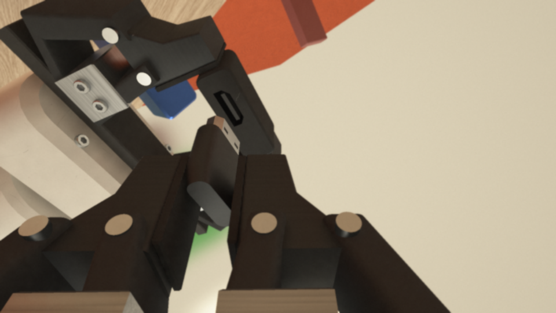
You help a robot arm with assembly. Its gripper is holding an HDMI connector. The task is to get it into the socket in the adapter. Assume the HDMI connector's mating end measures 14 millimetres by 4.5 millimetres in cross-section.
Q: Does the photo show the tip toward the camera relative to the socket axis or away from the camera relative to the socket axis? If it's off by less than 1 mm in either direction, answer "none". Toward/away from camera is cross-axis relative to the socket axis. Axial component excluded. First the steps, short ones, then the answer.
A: Tip at (226, 132), socket at (230, 108)
Gap along the axis ≈ 14.7 mm
Pushed straight in, it lands at (230, 108)
Its miss has a component of 0.2 px away from the camera
Scale that way ≈ 2.47 px/mm
Offset = 0.2 / 2.47 = 0.1 mm
Answer: none
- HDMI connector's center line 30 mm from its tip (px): (213, 205)
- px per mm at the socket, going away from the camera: 2.5
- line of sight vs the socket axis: 31°
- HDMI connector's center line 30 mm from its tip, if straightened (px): (212, 206)
